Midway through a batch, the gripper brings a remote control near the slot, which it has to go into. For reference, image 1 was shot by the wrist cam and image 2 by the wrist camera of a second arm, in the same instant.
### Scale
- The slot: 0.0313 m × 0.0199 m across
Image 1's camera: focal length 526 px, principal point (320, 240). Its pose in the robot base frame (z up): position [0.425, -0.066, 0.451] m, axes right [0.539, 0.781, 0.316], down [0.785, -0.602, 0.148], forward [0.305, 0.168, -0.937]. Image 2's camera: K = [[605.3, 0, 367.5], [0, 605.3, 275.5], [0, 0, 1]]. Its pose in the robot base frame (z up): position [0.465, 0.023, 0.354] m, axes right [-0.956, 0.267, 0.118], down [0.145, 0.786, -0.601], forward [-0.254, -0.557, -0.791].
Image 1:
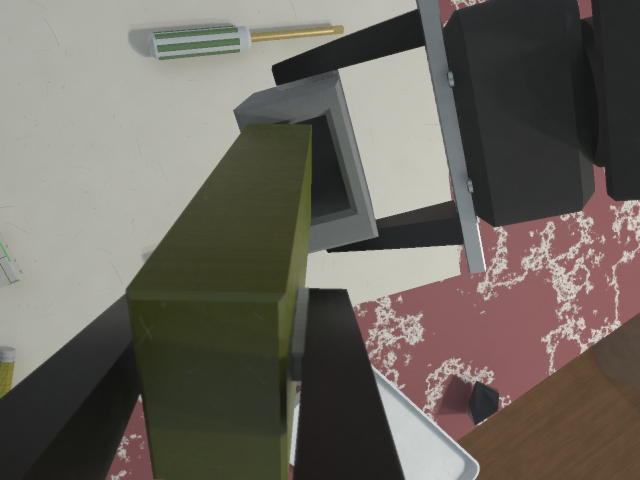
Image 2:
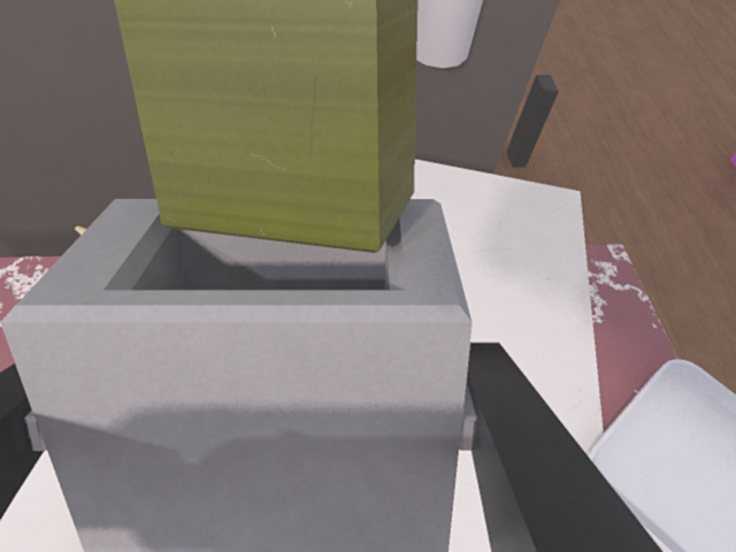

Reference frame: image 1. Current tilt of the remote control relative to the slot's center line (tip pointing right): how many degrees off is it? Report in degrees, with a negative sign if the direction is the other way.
-1
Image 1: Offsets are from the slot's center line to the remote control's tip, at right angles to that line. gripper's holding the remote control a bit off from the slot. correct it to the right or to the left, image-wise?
to the right
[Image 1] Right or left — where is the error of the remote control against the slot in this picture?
Left
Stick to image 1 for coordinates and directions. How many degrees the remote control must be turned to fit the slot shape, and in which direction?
17° counterclockwise
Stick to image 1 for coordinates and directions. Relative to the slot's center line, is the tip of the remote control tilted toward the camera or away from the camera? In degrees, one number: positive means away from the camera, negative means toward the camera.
-1
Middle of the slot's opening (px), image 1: (308, 172)
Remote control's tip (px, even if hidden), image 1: (280, 172)
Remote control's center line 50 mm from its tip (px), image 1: (262, 234)
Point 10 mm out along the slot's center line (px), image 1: (306, 181)
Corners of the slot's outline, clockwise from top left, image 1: (262, 132), (325, 115), (351, 210), (292, 225)
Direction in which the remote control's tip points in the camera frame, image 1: [0.02, -0.40, 0.92]
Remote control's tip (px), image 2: (294, 213)
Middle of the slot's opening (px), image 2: (269, 244)
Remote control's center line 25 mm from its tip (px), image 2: (277, 26)
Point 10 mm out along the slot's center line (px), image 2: (262, 171)
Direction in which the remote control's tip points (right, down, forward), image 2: [0.02, 0.86, 0.50]
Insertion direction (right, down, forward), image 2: [0.00, 0.87, 0.50]
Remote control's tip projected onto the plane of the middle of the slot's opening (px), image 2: (294, 218)
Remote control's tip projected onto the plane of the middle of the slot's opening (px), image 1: (280, 172)
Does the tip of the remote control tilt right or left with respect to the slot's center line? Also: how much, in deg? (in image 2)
Right, 1°
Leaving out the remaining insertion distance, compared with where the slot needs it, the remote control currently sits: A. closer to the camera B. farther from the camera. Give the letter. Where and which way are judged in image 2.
B
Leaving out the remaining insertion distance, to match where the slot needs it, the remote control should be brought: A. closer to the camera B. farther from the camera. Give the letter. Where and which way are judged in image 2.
A
